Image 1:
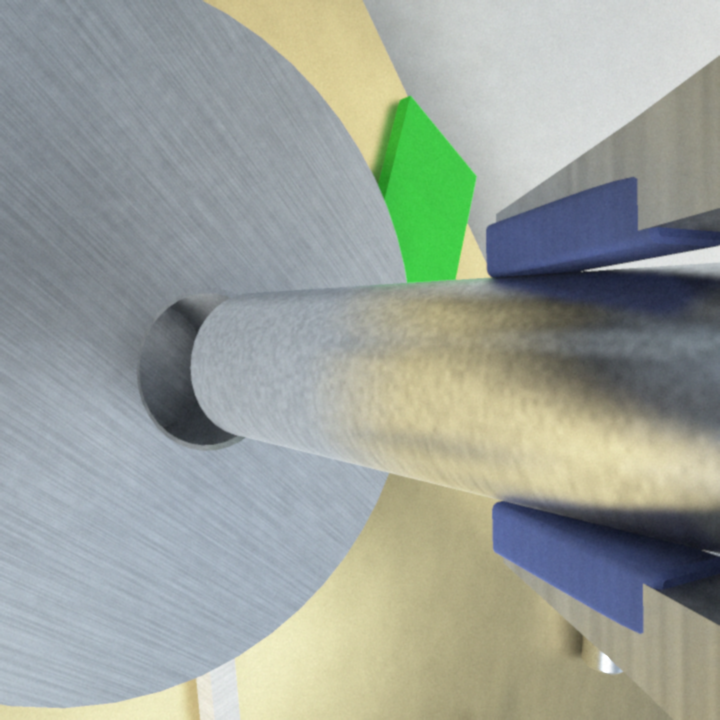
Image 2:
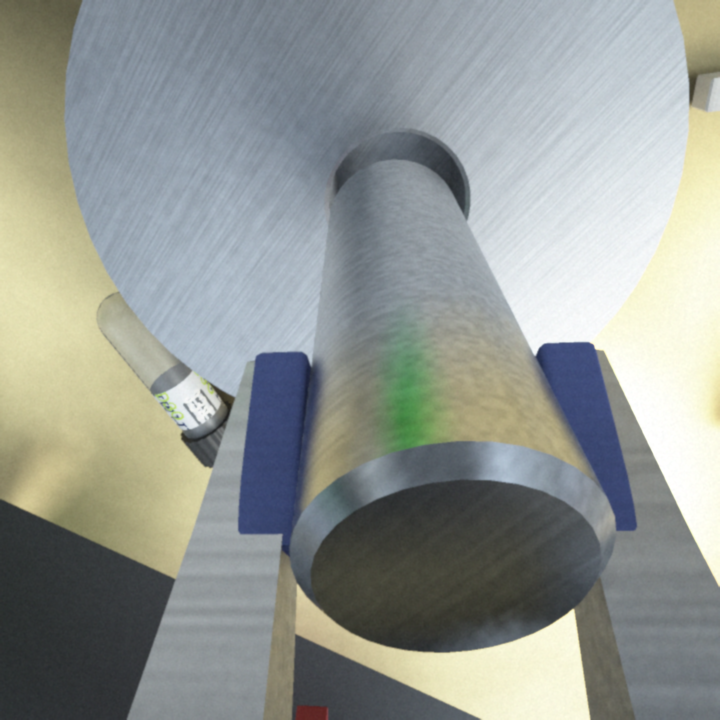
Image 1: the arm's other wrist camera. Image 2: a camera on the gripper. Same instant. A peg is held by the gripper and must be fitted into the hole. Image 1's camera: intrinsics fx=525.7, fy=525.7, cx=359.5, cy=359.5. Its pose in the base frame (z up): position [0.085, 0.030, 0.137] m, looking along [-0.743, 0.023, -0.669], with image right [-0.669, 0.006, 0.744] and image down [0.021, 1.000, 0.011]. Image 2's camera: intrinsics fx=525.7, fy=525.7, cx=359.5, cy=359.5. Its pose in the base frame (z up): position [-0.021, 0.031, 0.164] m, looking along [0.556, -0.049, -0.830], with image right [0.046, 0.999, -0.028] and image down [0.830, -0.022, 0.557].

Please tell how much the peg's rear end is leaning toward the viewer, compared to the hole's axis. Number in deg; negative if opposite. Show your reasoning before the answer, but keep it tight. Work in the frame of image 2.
Tip at (393, 223)
50 mm back along its center line: (413, 341)
If it were straight, that would be at (401, 339)
The difference has a component of 3.3 px away from the viewer
At about 5.72 px/mm, that's 3.3 / 5.72 = 0.6 mm
Its rear end leans asin(0.6 / 50) = 1° that way, so its tip points toward the viewer
So: -1
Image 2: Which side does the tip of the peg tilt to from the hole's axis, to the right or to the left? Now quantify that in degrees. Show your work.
Tip at (393, 223)
50 mm back along its center line: (413, 341)
If it were straight, that would be at (401, 339)
The difference has a component of 11.9 px to the right
At about 6.76 px/mm, that's 11.9 / 6.76 = 1.8 mm
Its rear end leans asin(1.8 / 50) = 2° that way, so its tip points to the left
So: left, 2°
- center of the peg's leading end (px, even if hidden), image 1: (249, 364)
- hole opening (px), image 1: (216, 369)
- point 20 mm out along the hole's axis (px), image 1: (273, 371)
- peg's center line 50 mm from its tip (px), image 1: (459, 382)
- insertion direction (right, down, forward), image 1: [-0.74, -0.01, 0.67]
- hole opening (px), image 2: (397, 206)
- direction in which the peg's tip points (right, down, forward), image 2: [-0.01, -0.56, 0.83]
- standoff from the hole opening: 12.5 mm
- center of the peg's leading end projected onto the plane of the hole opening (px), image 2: (391, 206)
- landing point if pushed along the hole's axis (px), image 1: (216, 363)
